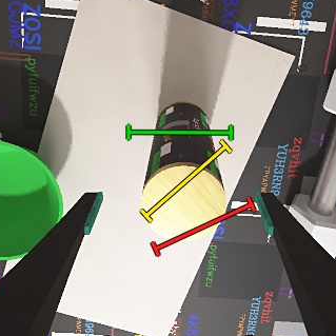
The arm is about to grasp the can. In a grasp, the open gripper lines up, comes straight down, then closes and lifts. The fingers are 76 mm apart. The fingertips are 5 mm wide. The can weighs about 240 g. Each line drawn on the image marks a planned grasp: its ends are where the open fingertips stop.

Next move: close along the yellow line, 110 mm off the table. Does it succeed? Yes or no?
Yes
